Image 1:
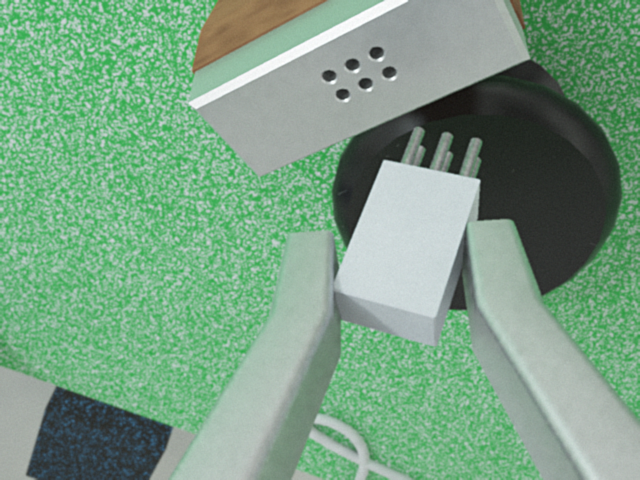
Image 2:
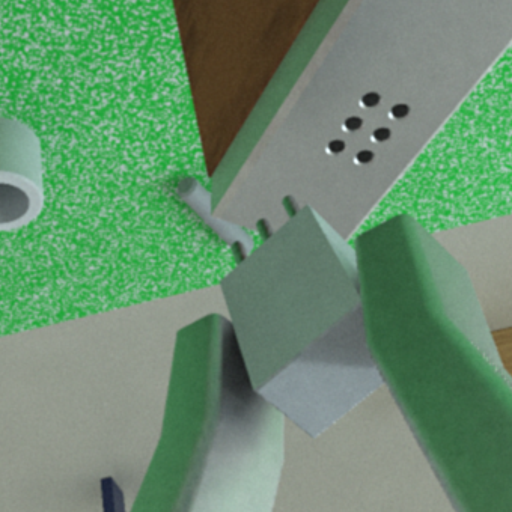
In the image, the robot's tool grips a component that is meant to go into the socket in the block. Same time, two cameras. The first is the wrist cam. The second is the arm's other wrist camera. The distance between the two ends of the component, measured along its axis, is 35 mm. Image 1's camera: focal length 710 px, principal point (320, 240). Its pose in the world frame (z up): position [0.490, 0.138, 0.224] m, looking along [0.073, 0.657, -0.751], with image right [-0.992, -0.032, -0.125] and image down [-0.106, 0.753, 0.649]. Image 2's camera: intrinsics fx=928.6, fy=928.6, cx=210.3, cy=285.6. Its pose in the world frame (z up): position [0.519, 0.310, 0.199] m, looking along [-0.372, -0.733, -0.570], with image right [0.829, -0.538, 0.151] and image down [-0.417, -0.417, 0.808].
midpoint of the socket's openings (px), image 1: (359, 75)
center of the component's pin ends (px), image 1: (447, 145)
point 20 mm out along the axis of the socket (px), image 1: (360, 148)
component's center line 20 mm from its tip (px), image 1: (414, 238)
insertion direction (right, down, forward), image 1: [0.02, -0.77, 0.64]
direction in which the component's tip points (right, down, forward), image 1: [0.35, -0.82, 0.45]
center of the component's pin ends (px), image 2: (273, 235)
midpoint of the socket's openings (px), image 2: (367, 130)
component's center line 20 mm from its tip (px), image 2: (305, 305)
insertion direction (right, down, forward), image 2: [0.02, -0.77, 0.64]
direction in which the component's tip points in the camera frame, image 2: [-0.15, -0.50, 0.85]
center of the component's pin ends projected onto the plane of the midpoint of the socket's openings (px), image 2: (271, 160)
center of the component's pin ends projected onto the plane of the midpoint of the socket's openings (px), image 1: (439, 88)
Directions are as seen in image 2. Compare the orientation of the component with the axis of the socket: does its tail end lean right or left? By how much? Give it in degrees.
right, 12.7 deg
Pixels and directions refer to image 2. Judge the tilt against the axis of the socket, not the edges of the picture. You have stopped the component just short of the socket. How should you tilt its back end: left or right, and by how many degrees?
Left, 12.7°
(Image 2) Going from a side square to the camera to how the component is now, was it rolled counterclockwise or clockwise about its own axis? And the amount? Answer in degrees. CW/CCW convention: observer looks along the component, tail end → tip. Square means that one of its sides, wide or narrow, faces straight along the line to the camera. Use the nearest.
counterclockwise, 19.2 deg
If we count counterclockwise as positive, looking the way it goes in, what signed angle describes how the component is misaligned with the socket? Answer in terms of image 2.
-24.6°
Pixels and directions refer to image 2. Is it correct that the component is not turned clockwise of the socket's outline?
No
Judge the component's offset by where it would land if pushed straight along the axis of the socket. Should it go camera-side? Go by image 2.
Yes.
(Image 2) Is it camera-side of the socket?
No.
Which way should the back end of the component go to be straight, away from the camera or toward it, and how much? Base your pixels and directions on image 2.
Away from the camera, 18.4 degrees.
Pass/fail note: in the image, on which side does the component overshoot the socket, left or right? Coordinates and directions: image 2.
Left
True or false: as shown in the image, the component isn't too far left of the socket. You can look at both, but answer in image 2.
False
